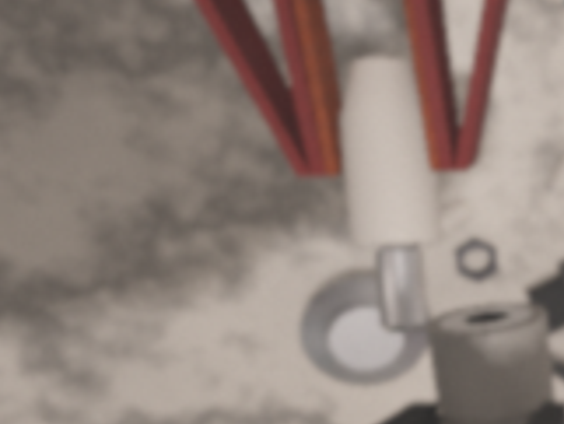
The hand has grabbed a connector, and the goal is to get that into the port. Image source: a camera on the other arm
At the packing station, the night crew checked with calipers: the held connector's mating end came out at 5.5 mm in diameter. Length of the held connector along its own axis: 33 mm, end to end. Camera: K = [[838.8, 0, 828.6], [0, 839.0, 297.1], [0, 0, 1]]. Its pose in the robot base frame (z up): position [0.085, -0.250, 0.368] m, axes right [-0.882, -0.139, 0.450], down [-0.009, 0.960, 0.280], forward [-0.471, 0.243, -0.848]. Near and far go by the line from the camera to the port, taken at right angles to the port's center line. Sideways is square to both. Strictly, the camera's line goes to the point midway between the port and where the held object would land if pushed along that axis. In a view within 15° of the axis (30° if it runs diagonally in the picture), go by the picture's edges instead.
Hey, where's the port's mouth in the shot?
[486, 318]

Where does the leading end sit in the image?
[405, 330]

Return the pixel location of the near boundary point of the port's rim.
[488, 323]

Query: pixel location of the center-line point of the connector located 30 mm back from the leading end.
[385, 91]

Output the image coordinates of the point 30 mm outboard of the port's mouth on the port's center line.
[456, 92]

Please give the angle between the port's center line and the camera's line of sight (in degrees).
74°

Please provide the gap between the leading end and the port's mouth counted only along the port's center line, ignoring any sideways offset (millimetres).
1.0 mm

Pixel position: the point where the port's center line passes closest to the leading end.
[485, 310]

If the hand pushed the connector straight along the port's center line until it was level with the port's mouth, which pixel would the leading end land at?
[406, 338]

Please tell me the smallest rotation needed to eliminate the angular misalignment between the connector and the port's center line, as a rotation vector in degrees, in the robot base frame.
[-12, -2, 4]

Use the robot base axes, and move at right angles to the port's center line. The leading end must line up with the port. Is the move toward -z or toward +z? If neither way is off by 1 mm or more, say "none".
-z

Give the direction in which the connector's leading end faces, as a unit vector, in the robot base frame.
[-0.08, 0.96, 0.25]

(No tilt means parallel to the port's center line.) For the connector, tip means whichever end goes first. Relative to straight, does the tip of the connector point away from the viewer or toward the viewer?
toward

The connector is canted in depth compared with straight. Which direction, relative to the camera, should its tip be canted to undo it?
Away from the camera

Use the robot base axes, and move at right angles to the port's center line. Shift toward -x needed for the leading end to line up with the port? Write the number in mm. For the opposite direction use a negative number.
+9.9

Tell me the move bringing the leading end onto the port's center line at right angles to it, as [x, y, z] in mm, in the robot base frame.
[-9.9, -1.3, -4.5]

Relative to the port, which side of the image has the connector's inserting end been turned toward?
Left

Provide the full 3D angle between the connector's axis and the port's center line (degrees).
12°

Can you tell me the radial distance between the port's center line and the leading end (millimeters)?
10.9 mm
